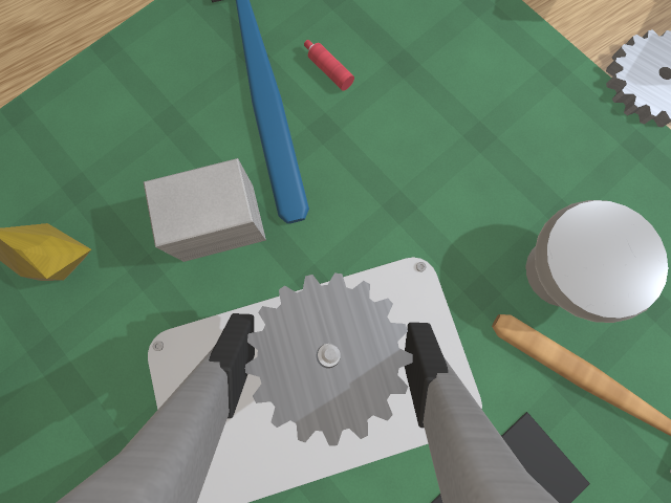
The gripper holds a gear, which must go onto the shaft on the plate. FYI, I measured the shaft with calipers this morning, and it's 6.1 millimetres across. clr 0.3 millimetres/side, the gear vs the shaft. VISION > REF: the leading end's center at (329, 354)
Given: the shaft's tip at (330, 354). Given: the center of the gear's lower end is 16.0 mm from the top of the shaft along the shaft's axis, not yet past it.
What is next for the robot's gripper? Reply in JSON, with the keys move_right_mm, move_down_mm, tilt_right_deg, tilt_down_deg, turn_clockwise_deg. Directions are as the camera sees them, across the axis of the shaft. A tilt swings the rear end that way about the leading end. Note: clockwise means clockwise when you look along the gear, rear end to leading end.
{"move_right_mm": 0.1, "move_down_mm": 0.3, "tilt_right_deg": 1, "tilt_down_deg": 0, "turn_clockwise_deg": 0}
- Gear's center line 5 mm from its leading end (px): (328, 355)
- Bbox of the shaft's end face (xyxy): [324, 348, 335, 360]
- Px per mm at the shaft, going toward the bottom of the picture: 3.1
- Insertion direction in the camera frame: [0.00, 0.21, 0.98]
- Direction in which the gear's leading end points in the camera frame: [0.02, 0.21, 0.98]
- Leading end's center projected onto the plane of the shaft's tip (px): (329, 353)
